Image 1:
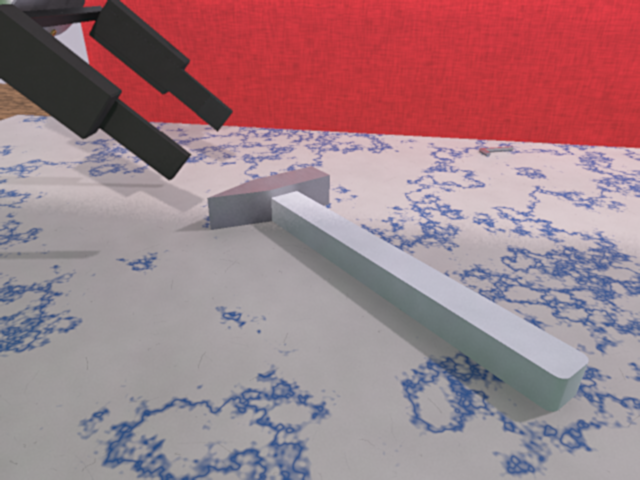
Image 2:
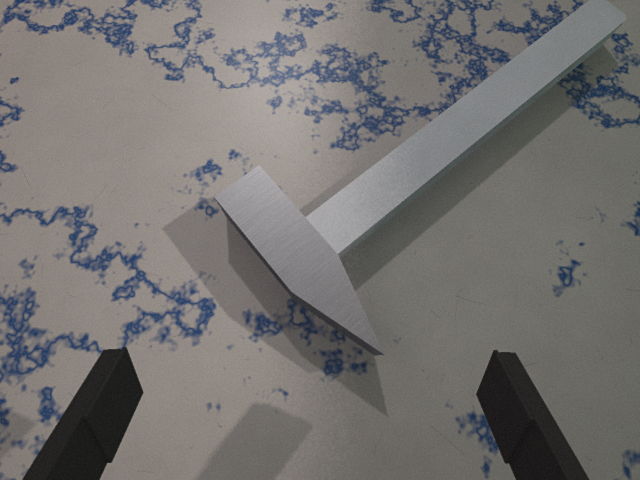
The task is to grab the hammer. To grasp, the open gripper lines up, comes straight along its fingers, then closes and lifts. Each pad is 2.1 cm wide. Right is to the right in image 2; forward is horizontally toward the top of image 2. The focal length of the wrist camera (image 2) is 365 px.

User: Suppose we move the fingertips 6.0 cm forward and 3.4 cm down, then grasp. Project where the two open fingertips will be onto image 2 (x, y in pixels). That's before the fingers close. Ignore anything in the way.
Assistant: [193, 221] and [432, 224]

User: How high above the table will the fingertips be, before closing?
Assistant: 2.2 cm

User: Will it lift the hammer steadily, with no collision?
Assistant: No
